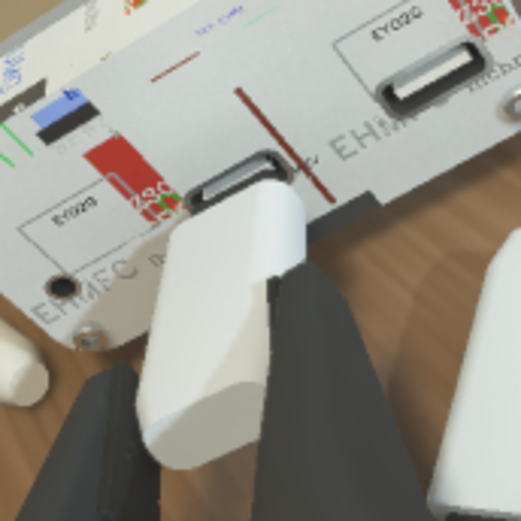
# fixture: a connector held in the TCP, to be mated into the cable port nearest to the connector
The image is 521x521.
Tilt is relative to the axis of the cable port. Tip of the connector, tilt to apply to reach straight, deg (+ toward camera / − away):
10°
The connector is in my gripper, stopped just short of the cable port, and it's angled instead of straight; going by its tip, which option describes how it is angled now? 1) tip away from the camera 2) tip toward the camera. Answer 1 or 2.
1
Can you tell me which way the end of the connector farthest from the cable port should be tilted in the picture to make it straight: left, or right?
Right
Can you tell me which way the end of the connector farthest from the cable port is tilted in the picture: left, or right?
Left
